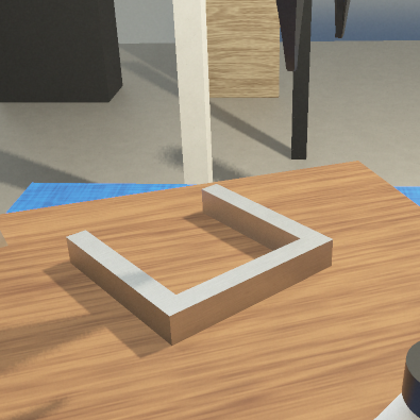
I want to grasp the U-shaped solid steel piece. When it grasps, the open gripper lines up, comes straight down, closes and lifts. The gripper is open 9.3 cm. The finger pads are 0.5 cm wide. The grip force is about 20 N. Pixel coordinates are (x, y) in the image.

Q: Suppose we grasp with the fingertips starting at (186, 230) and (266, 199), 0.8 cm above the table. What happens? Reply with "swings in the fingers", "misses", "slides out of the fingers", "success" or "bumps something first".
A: swings in the fingers
